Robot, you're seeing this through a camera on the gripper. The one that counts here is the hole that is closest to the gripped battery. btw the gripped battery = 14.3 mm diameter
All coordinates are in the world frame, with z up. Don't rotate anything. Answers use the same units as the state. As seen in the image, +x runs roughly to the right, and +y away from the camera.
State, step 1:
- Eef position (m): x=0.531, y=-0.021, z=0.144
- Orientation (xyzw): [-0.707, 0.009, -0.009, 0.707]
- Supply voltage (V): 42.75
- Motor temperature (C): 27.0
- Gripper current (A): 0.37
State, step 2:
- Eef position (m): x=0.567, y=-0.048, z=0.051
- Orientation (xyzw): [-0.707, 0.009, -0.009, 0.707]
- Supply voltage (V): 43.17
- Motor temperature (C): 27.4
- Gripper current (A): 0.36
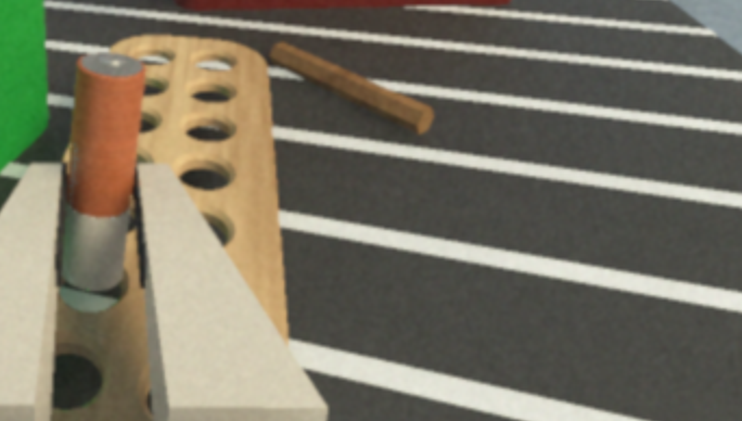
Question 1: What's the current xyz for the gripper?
x=0.567, y=-0.048, z=0.051
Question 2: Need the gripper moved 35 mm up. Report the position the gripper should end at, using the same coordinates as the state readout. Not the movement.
x=0.567, y=-0.048, z=0.086
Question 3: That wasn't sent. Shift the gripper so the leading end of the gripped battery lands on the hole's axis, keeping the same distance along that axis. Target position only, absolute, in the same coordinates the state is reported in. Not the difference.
x=0.567, y=-0.048, z=0.051
